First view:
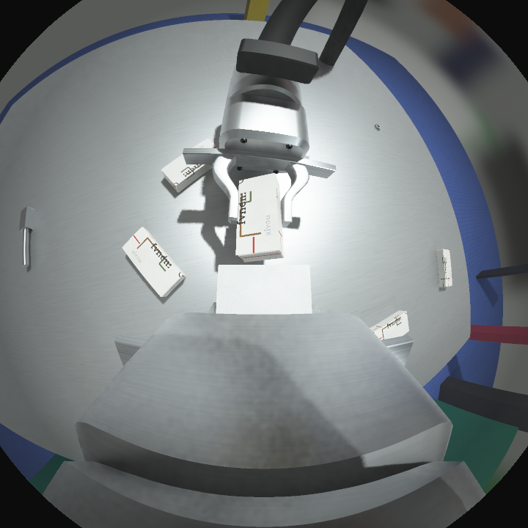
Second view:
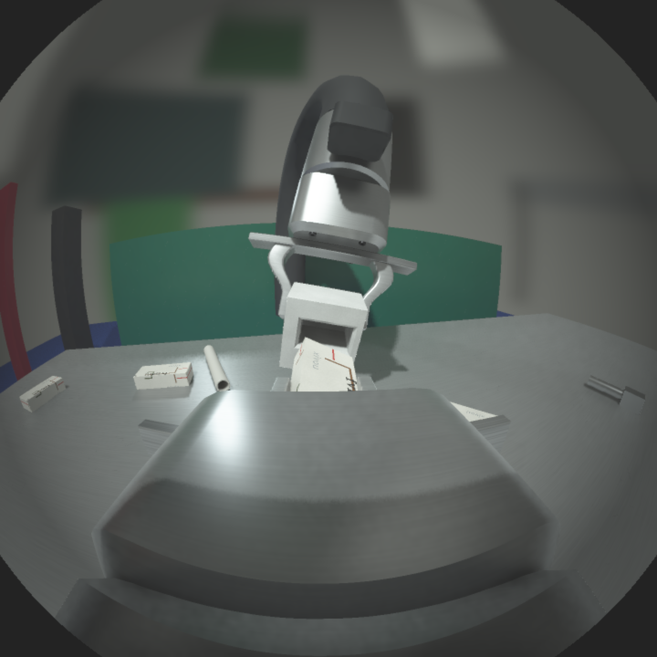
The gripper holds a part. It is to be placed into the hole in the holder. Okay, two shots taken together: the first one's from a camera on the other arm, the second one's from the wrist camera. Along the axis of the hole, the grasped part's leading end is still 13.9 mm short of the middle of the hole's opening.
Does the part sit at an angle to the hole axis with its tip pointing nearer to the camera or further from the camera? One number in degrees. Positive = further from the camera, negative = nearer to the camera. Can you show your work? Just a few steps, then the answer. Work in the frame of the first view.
Tip at (260, 257)
50 mm back along its center line: (259, 197)
If it were straight, that would be at (260, 197)
The difference has a component of 0.0 px further from the camera
At about 0.74 px/mm, that's 0.0 / 0.74 = 0.0 mm
Its tail end leans asin(0.0 / 50) = 0° that way
Answer: 0
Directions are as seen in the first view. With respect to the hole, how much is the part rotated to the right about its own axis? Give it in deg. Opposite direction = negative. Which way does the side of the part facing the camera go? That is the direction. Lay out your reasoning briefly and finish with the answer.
Across its tip, its midline runs from (241, 259) to (281, 254)
Matched to the hole, that would run from (239, 257) to (281, 256)
So it's rolled about 17° to the left
Answer: -17
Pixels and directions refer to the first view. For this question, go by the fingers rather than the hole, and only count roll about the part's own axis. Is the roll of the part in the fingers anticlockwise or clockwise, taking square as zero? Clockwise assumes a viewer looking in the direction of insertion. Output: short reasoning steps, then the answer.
Across its tip, its midline runs from (241, 259) to (281, 254)
Square in the fingers, that would run from (239, 256) to (280, 258)
So it's rolled about 27° clockwise
Answer: clockwise
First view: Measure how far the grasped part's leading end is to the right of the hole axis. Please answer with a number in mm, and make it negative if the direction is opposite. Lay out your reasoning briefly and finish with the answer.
Tip at (260, 257), hole at (260, 274)
Gap along the axis ≈ 13.9 mm
Pushed straight in, it lands at (260, 277)
Its miss has a component of 0.2 px to the right
Scale that way ≈ 1.54 px/mm
Offset = 0.2 / 1.54 = 0.1 mm
Answer: +0.1
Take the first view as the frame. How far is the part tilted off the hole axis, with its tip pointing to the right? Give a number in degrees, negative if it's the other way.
+1
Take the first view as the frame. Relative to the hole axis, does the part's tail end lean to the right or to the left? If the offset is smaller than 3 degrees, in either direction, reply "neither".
neither
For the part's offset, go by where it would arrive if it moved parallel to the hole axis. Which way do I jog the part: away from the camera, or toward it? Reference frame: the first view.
toward
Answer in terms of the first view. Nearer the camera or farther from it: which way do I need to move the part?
Nearer the camera.
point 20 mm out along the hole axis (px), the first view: (260, 245)
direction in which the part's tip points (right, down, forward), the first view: [0.02, 0.96, -0.30]
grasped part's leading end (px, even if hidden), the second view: (323, 357)
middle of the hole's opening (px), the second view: (325, 337)
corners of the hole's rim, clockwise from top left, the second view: (301, 320), (353, 329), (347, 353), (297, 345)
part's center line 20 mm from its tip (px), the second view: (323, 377)
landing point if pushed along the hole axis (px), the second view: (323, 345)
